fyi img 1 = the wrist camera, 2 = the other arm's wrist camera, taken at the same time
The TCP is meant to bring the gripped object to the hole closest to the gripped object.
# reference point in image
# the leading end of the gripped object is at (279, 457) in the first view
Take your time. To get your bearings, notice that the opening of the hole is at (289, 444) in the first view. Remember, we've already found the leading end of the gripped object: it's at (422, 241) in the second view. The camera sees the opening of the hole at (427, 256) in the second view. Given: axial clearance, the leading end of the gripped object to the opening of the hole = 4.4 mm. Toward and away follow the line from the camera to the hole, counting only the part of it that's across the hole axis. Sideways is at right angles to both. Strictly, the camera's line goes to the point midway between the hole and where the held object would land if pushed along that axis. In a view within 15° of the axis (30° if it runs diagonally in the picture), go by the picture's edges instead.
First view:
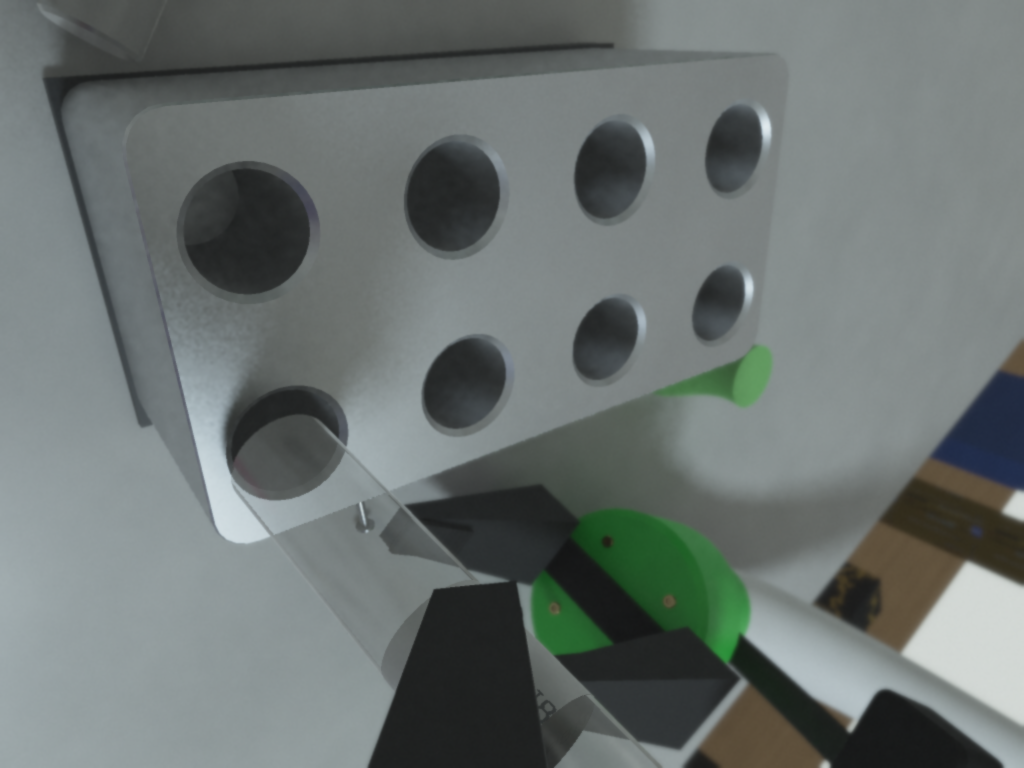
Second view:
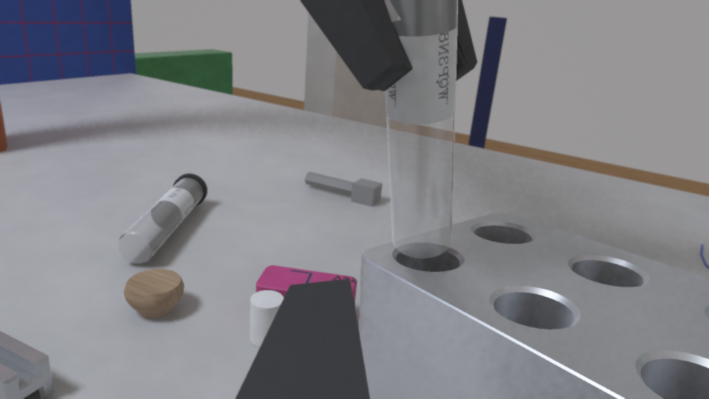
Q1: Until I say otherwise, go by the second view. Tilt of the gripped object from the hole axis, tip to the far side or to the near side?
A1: far side
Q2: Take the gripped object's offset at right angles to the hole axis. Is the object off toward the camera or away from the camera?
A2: away from the camera
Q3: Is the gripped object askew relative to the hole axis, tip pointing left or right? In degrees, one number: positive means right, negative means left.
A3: +4
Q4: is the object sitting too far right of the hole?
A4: no
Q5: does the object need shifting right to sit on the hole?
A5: yes
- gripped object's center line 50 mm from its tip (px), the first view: (426, 622)
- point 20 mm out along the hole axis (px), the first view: (327, 485)
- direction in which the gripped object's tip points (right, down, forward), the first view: [-0.66, -0.51, 0.55]
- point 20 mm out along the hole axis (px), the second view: (431, 205)
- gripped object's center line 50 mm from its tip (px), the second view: (420, 117)
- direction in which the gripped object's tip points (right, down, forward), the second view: [0.08, 0.85, 0.53]
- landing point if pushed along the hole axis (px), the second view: (421, 252)
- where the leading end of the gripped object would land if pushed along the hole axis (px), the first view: (272, 448)
